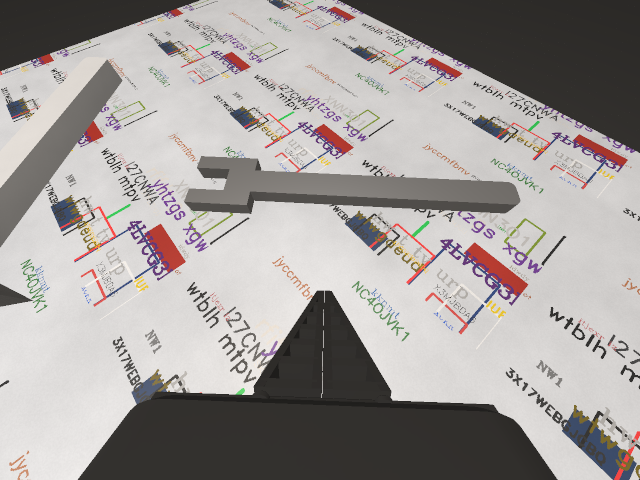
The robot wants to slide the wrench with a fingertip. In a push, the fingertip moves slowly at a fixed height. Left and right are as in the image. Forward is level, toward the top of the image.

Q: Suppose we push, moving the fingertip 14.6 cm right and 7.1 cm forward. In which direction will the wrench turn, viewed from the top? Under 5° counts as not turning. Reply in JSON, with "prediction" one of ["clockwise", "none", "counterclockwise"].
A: {"prediction": "none"}

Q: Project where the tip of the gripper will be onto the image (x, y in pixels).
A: [533, 195]

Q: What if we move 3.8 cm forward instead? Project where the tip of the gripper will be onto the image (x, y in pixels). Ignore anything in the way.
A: [323, 239]

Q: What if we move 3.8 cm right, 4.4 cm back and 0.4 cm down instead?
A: [398, 389]

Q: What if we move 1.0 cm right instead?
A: [341, 298]
